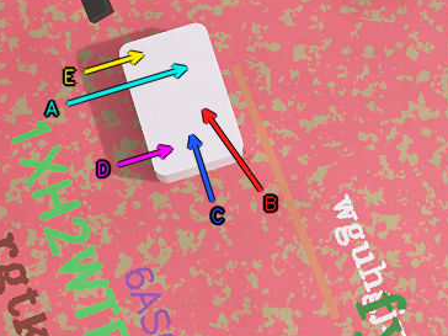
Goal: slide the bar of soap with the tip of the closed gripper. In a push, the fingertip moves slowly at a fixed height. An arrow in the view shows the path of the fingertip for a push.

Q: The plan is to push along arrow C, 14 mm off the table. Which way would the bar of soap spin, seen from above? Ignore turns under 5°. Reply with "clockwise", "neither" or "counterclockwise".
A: neither
